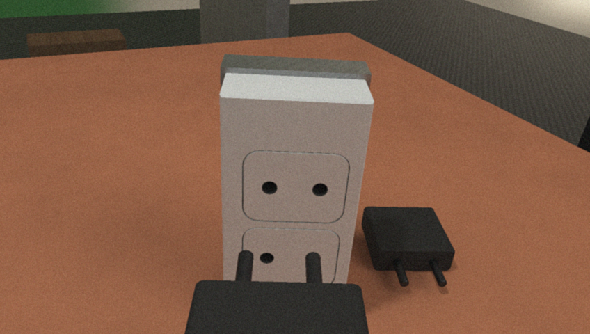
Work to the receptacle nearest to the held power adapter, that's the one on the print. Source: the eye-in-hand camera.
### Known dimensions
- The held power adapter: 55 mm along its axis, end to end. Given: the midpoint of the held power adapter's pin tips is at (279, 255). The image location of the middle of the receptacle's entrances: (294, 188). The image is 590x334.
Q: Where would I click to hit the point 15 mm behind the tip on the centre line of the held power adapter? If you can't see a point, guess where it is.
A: (278, 295)
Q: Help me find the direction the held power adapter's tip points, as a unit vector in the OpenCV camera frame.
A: [-0.01, -0.53, 0.85]
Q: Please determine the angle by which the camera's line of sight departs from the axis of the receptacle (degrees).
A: 33
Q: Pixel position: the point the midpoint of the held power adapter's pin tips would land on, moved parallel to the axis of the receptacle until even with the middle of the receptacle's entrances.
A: (280, 171)
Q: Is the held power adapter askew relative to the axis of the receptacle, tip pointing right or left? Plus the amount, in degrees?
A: 1° right
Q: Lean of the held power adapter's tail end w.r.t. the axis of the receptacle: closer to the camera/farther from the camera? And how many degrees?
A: 1° farther
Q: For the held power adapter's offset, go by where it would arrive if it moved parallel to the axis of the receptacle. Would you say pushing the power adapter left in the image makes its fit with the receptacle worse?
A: Yes
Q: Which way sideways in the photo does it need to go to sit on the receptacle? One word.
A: right
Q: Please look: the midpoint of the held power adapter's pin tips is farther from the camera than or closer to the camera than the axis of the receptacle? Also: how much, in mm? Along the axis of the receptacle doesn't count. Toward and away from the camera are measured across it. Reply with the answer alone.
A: 7.5 mm closer
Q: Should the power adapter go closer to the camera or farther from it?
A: Farther
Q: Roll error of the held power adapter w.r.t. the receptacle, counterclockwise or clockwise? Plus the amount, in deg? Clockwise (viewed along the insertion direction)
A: 1° counterclockwise
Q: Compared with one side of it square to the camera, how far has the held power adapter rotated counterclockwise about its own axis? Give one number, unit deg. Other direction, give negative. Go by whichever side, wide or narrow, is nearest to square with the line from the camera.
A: 0
